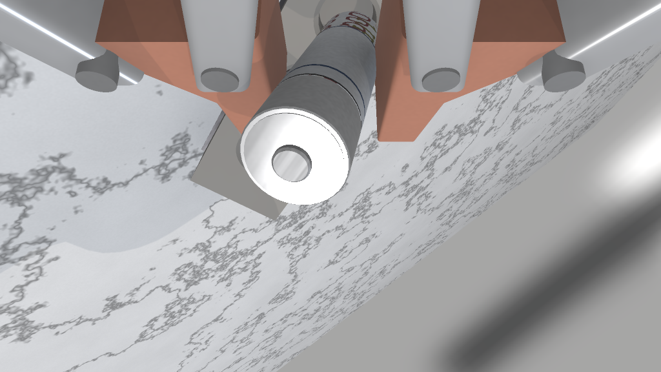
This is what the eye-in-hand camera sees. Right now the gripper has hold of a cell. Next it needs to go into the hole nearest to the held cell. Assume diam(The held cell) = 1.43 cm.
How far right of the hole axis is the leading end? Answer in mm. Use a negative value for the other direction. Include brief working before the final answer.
Leading end at (351, 44), hole at (347, 22)
Gap along the axis ≈ 21.3 mm
Pushed straight in, it lands at (348, 21)
Its miss has a component of 0.6 px right
Scale that way ≈ 3.78 px/mm
Offset = 0.6 / 3.78 = 0.2 mm
Final answer: 0.2
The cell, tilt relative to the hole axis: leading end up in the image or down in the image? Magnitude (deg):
0 deg
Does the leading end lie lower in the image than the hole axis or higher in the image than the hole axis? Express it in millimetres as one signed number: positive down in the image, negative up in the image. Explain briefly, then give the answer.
Leading end at (351, 44), hole at (347, 22)
Gap along the axis ≈ 21.3 mm
Pushed straight in, it lands at (348, 21)
Its miss has a component of 0.3 px up in the image
Scale that way ≈ 3.96 px/mm
Offset = 0.3 / 3.96 = 0.1 mm
Final answer: -0.1
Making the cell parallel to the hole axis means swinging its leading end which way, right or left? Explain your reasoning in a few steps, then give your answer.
Leading end at (351, 44)
50 mm back along its center line: (293, 161)
If it were straight, that would be at (369, 162)
The difference has a component of 75.8 px left
At about 8.11 px/mm, that's 75.8 / 8.11 = 9.3 mm
Its tail end leans asin(9.3 / 50) = 11° that way, so its leading end points right
Final answer: Left
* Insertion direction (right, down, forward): [0.00, -0.57, 0.82]
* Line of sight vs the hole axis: 13 deg
